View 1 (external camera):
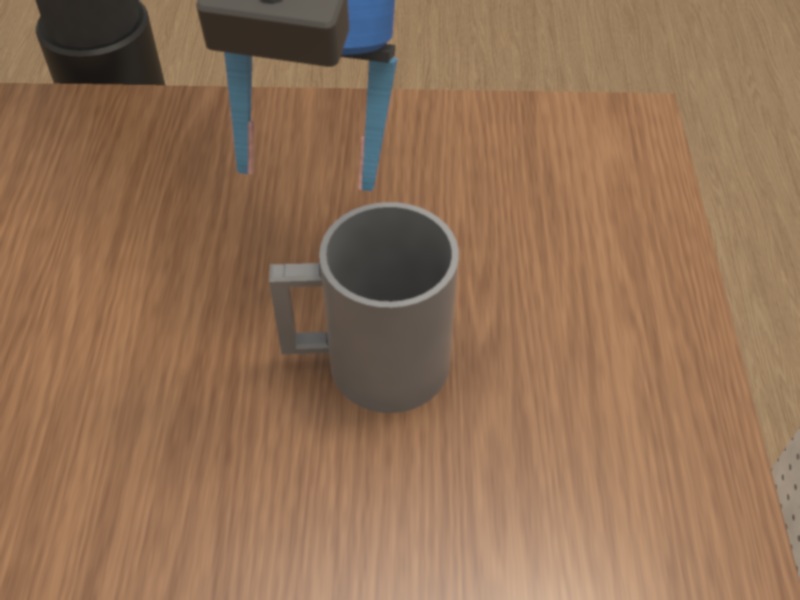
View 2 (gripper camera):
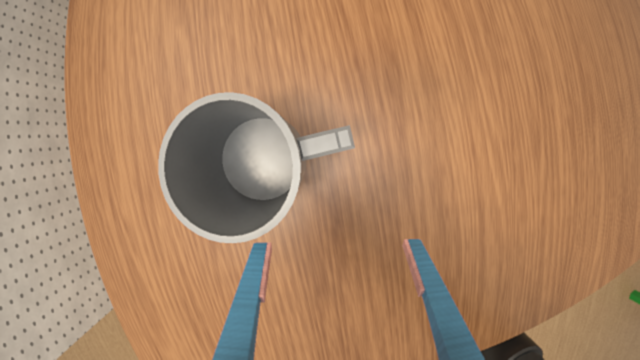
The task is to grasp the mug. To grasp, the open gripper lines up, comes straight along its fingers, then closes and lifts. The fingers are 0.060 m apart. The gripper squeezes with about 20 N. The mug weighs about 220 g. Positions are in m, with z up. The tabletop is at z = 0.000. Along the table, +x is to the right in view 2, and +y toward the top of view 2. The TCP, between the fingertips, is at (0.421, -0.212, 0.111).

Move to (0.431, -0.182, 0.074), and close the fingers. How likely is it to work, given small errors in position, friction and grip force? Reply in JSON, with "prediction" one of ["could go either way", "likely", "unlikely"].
{"prediction": "unlikely"}
